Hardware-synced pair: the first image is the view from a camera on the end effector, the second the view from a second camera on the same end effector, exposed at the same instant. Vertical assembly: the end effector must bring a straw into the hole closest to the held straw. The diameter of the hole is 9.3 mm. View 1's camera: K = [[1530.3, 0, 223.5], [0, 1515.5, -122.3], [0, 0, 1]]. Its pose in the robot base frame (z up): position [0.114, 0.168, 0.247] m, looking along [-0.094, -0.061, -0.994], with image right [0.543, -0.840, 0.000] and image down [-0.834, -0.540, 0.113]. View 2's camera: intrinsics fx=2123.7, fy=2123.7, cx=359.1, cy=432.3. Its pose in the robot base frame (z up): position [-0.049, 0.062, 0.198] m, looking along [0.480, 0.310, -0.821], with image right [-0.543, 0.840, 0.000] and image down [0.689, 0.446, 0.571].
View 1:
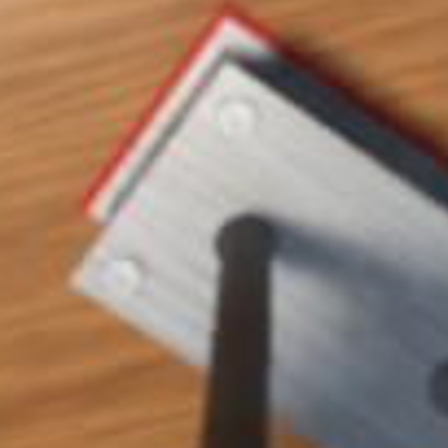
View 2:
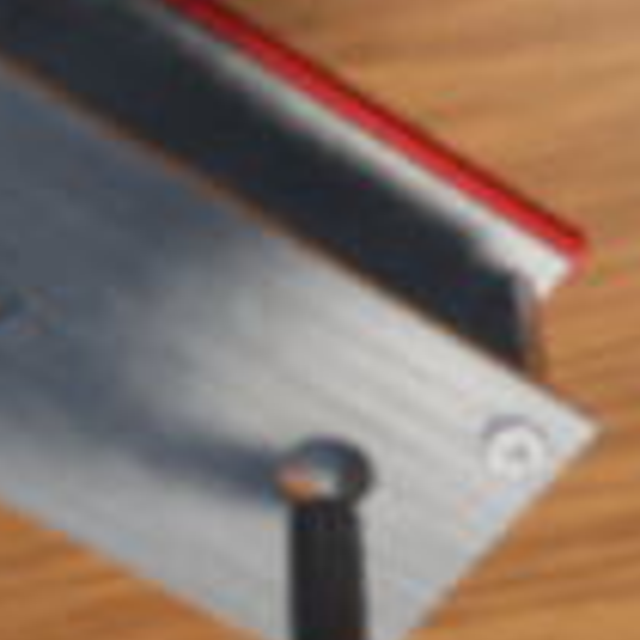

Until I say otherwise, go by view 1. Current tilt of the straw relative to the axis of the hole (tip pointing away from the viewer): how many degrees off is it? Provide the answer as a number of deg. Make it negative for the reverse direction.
0.9
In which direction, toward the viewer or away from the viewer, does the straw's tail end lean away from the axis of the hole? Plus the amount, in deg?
0.9° toward
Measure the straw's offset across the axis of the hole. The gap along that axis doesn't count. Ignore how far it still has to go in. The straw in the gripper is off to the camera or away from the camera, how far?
To the camera, 2.1 mm.
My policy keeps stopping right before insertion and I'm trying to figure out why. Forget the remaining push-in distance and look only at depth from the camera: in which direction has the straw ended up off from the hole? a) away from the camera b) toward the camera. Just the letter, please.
b
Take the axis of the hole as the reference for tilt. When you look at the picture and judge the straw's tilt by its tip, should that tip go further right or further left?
The tip should go further left.
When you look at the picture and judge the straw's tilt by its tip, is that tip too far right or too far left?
The tip is too far right.
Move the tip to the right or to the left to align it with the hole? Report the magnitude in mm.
0.1 mm left
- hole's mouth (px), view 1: (246, 244)
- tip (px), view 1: (247, 242)
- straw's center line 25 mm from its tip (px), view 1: (243, 310)
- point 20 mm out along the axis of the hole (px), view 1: (248, 298)
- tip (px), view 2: (324, 524)
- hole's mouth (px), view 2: (325, 476)
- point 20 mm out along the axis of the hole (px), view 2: (322, 612)
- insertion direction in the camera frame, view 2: [0.00, -0.57, 0.82]
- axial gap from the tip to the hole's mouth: 4.8 mm
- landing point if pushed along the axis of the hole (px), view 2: (325, 493)
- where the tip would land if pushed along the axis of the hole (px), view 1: (246, 230)
